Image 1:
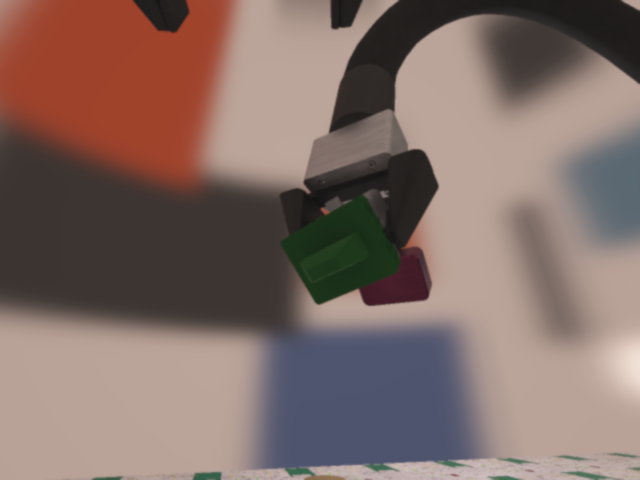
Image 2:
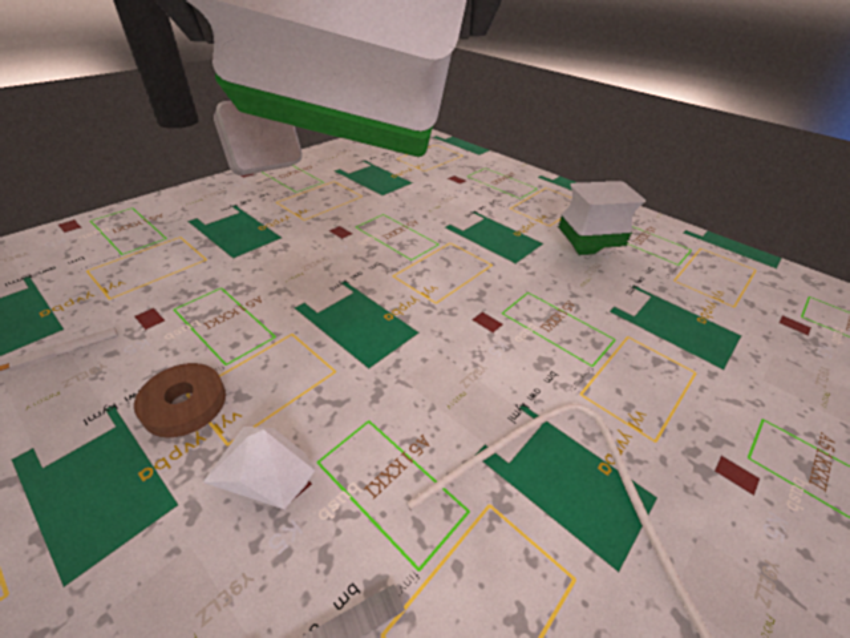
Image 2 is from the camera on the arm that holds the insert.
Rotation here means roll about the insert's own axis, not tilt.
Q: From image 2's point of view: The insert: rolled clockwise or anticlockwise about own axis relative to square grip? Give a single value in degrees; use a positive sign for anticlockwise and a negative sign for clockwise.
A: -13
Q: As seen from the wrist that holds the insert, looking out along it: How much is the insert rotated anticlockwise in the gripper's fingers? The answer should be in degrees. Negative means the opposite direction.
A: -13
